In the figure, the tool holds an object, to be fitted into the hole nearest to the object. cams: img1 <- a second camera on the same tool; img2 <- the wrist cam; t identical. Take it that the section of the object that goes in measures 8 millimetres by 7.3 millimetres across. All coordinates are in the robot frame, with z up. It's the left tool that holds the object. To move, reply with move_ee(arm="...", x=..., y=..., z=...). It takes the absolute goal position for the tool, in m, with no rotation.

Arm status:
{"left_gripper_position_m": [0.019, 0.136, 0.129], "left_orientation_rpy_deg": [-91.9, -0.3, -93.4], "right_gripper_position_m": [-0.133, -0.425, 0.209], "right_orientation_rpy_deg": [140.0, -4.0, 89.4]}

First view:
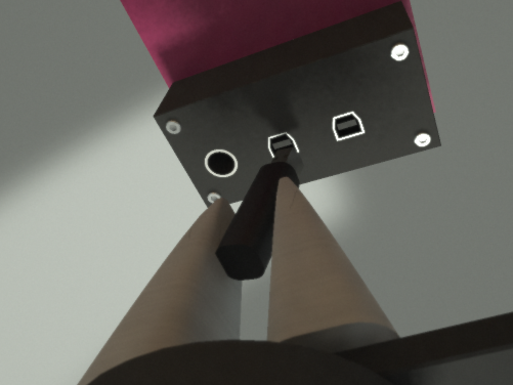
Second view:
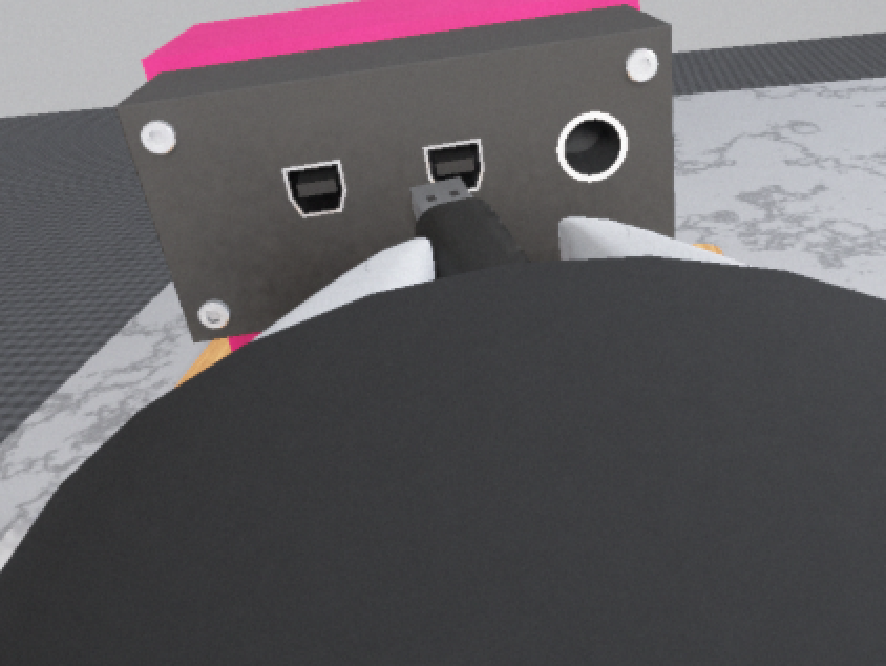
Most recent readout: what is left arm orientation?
[-91.9, -0.3, -93.4]
